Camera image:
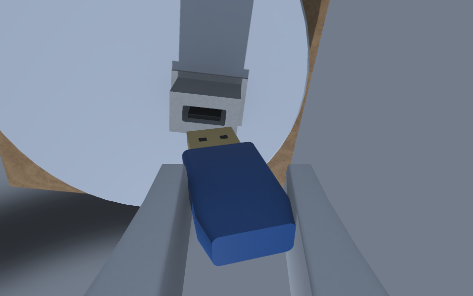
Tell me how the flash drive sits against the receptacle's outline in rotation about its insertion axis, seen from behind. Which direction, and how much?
Counterclockwise, 7 degrees
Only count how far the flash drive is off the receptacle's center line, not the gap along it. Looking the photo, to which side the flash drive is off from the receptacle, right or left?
Right
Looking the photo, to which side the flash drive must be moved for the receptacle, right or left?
Left
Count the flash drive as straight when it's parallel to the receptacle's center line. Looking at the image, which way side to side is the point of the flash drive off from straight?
Left
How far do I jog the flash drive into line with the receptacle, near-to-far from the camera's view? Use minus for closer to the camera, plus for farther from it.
-1.1 mm
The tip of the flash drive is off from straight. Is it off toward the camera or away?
away
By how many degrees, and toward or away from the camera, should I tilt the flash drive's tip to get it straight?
5 degrees, toward the camera.
